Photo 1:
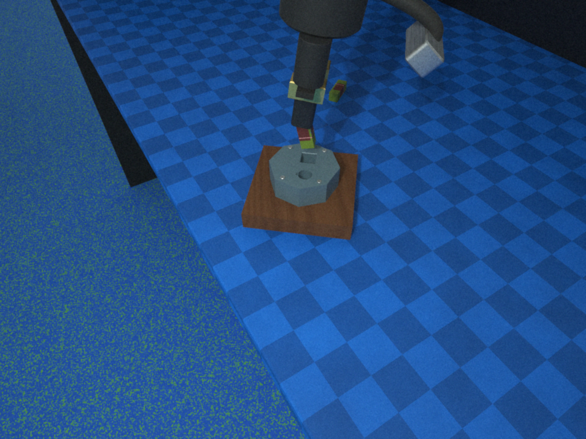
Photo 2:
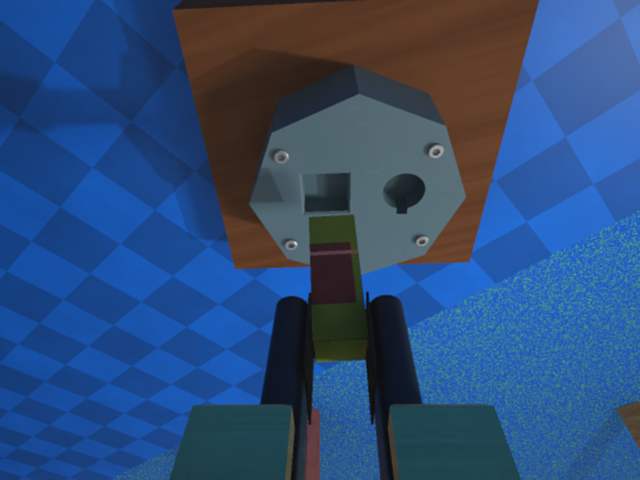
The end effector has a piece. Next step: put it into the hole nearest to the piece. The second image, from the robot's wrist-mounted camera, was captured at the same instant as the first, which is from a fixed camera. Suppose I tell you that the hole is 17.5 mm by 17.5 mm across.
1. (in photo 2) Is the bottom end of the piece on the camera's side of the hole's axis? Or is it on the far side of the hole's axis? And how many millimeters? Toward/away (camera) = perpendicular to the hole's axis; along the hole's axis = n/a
0.0 mm
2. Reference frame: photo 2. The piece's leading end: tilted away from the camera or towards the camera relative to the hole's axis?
towards
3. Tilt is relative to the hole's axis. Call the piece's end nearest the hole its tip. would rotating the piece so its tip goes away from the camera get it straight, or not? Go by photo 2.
yes
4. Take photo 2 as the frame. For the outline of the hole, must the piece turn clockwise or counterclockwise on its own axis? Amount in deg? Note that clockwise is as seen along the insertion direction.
0°
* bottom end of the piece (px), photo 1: (308, 144)
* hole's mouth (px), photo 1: (308, 157)
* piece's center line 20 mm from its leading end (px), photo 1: (305, 130)
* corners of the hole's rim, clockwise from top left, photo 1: (302, 152), (316, 153), (314, 163), (300, 161)
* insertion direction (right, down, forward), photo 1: [0.00, 0.66, 0.75]
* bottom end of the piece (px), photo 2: (331, 229)
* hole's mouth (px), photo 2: (325, 194)
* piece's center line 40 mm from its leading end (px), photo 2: (339, 337)
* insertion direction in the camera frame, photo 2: [0.00, -0.65, 0.76]
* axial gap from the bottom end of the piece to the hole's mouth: 21.6 mm
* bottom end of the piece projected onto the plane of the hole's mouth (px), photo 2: (330, 194)
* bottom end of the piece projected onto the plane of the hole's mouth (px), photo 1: (308, 158)
